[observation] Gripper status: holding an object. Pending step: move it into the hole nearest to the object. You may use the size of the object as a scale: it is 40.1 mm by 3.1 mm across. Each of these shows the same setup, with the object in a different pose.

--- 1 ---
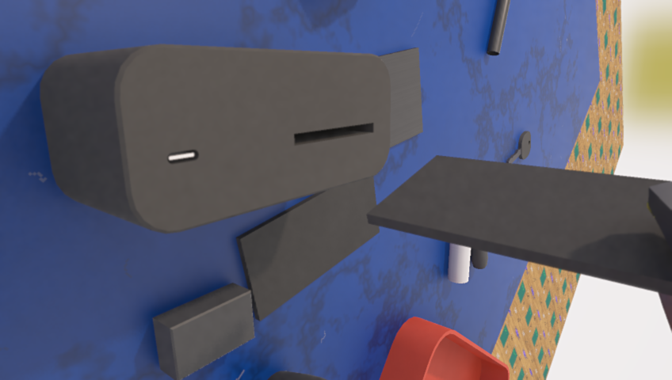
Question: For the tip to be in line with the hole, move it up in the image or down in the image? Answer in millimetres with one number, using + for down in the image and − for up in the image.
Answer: -14.2
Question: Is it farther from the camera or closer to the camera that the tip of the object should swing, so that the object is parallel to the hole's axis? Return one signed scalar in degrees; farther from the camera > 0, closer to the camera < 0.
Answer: 0
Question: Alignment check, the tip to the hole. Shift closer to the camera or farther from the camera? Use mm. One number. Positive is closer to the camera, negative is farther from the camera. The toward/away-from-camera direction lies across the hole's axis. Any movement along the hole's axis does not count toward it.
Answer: 2.5
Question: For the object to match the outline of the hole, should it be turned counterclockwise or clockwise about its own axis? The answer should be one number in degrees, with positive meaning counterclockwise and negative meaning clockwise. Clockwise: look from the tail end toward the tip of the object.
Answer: -16

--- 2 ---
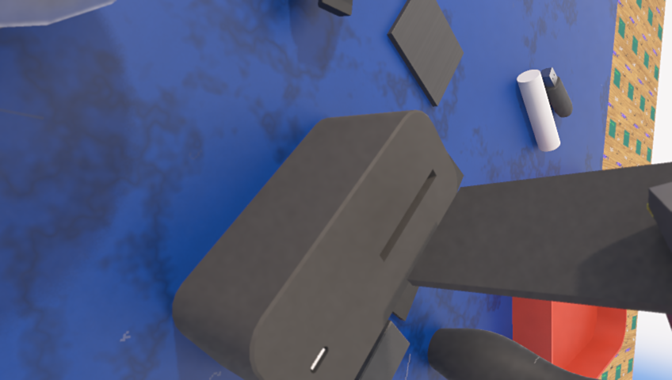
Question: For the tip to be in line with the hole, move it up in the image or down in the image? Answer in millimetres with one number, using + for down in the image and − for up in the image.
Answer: -5.8
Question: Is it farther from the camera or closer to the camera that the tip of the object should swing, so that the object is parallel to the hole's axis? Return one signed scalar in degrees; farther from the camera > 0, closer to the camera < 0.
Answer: -10
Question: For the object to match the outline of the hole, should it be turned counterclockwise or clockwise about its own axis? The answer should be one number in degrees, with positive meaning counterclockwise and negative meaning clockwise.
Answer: 0

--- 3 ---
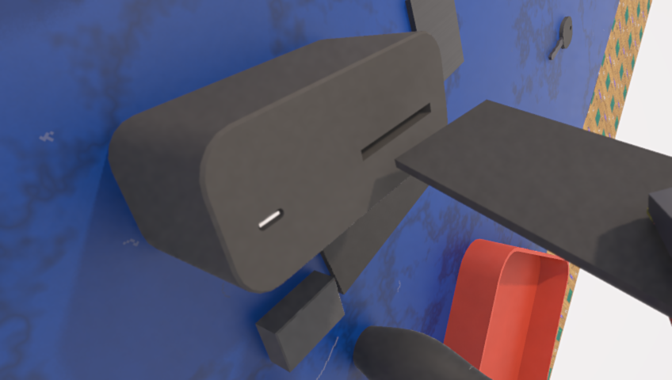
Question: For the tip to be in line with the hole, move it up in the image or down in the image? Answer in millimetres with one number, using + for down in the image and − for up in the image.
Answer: 0.3
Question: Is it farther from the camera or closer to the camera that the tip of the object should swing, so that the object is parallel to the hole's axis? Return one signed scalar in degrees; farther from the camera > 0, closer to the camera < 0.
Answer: -13
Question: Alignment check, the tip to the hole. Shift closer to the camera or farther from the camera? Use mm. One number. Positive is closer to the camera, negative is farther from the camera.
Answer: 6.9
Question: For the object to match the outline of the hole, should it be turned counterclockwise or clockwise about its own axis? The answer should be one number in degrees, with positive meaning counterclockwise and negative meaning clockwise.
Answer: -9

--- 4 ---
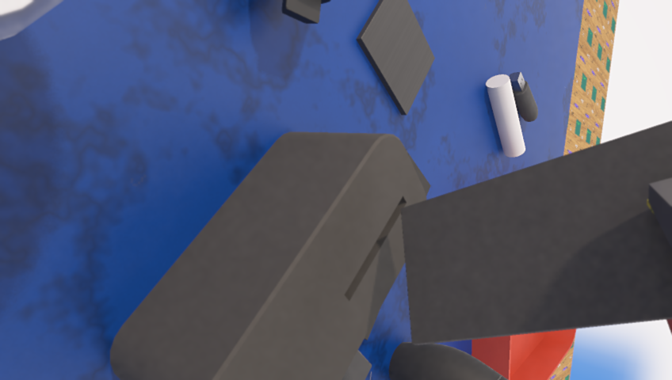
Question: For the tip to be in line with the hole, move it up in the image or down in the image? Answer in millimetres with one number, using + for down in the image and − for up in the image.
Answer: -6.1
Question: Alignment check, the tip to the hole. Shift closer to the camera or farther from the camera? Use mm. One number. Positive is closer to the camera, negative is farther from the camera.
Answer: -3.5
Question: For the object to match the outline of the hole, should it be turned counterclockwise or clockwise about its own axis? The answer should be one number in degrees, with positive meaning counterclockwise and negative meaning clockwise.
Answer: -26

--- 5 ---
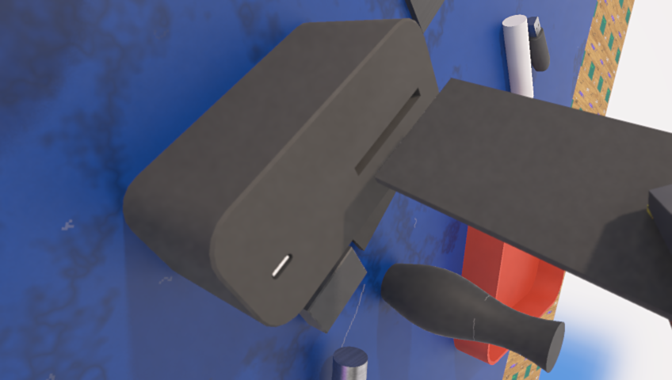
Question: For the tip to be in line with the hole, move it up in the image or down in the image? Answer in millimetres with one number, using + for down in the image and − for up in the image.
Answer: 1.3
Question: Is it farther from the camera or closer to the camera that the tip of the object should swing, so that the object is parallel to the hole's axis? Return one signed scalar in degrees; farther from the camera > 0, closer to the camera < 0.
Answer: -2
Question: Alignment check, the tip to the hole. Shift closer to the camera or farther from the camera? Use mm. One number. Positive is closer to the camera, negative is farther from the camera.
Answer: -7.0
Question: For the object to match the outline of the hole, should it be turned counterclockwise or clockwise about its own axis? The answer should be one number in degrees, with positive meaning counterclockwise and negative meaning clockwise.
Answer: -9
